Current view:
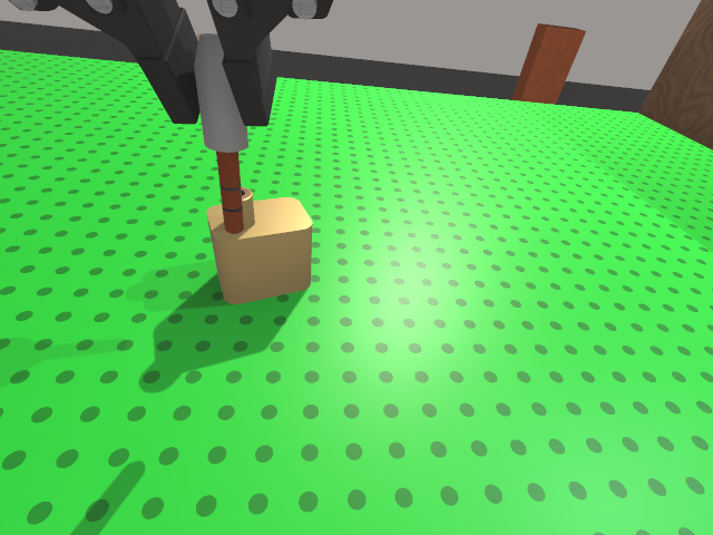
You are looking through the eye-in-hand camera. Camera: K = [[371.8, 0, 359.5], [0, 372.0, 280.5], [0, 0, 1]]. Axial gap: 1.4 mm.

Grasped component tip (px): (234, 230)
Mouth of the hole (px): (236, 193)
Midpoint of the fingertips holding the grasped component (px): (227, 99)
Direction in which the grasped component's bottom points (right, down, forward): [-0.14, 0.76, 0.64]
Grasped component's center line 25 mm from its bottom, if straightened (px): (225, 160)
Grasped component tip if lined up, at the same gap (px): (236, 190)
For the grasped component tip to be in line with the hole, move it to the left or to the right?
Right
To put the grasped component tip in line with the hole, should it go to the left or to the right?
Right
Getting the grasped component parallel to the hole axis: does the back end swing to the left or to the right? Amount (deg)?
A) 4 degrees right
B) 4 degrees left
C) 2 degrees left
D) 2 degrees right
C
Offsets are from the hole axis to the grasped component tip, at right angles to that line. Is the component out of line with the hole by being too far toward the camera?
Yes
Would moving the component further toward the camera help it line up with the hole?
No
